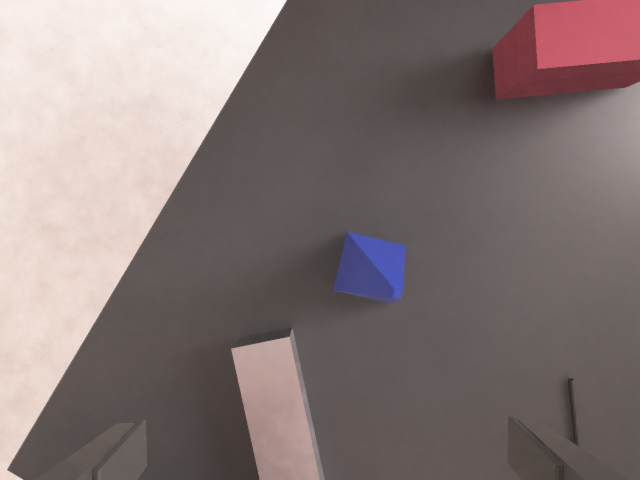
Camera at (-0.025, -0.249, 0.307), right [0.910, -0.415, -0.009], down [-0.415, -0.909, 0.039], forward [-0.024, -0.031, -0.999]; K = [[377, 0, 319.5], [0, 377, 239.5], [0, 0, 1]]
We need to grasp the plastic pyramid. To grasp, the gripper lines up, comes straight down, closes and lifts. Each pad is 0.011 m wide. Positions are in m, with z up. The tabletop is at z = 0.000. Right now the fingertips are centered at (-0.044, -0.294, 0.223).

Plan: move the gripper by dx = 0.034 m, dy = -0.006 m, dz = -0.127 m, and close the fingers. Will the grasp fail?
No.

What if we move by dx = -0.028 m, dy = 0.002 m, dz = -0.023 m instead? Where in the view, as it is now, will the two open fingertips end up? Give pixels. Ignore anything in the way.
(95, 427) and (377, 424)

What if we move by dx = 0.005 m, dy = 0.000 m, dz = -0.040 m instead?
(217, 366) and (462, 364)

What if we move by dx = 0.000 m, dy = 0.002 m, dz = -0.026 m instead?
(185, 387) and (462, 384)

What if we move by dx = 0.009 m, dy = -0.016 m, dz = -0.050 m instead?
(252, 392) and (479, 390)

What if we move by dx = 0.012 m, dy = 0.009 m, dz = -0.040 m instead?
(224, 334) and (471, 331)
